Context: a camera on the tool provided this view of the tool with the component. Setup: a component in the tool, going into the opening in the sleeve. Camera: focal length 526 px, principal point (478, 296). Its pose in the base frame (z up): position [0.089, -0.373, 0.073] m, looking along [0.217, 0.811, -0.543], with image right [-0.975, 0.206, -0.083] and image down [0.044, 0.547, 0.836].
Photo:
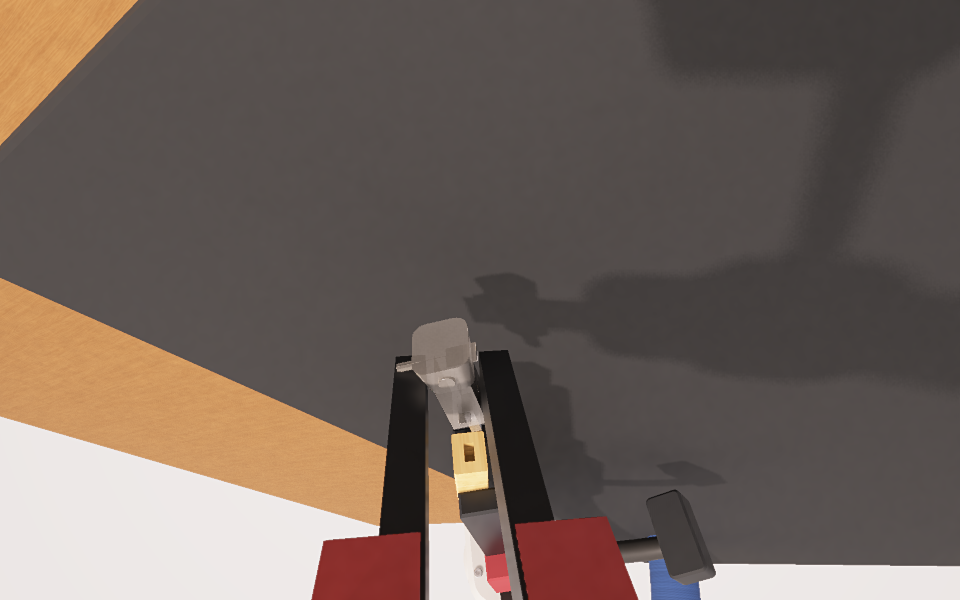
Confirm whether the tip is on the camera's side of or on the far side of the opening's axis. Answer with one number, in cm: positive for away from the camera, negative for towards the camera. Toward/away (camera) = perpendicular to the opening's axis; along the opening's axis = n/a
0.28
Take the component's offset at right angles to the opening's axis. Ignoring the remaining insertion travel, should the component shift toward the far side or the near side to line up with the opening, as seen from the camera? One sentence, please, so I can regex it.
It should shift toward the near side.
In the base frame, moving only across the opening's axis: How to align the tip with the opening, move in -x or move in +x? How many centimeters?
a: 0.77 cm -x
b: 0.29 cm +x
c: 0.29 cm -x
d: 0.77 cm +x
b
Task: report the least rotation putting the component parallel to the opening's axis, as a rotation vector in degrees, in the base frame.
[-2, 2, -12]
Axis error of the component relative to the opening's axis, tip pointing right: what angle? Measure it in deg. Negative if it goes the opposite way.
12
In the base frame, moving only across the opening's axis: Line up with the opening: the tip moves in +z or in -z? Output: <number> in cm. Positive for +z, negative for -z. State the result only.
0.33
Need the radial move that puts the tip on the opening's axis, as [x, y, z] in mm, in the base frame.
[2.9, -0.9, 3.3]
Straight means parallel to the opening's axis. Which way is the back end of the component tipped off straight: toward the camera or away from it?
The back end is tipped away from the camera.
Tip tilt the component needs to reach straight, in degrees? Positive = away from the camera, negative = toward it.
+4°
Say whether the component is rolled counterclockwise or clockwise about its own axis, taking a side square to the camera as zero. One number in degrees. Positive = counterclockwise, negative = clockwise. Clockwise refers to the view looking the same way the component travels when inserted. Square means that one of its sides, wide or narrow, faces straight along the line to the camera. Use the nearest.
-17
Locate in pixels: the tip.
(476, 422)
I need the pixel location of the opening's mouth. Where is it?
(469, 452)
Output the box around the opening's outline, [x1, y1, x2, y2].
[463, 442, 475, 462]
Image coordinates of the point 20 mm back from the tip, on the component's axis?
(462, 392)
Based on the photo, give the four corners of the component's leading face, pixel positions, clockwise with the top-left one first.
(470, 415), (480, 413), (481, 430), (472, 432)
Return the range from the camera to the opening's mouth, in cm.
21.2 cm
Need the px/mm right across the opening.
2.6
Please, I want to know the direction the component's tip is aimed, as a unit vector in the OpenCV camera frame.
[0.23, 0.68, 0.70]
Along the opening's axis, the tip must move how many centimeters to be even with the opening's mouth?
1.79 cm
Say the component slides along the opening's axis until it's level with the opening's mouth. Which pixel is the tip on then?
(477, 444)
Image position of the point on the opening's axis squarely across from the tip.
(467, 430)
